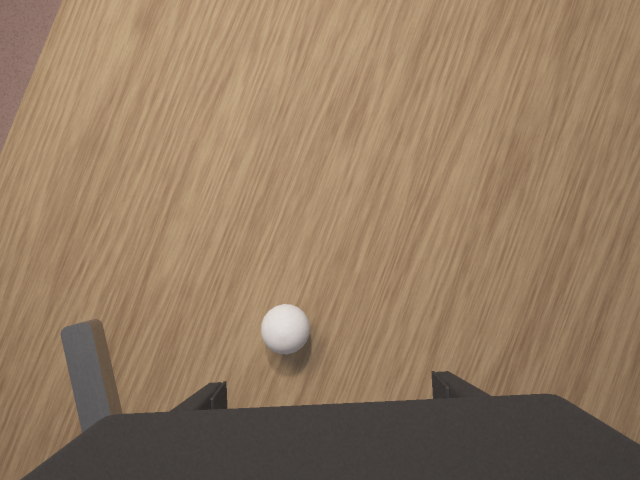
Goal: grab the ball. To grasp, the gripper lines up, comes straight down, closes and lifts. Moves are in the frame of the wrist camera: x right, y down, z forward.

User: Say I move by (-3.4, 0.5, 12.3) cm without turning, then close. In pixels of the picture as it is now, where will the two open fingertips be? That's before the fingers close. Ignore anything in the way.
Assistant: (224, 333) and (339, 327)

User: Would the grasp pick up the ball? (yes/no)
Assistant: yes

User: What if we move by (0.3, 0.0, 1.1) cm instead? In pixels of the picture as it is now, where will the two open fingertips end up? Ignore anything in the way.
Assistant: (239, 384) and (430, 375)

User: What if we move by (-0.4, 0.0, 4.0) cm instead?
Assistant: (239, 362) and (402, 355)

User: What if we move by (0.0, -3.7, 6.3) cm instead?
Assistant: (253, 289) and (399, 282)
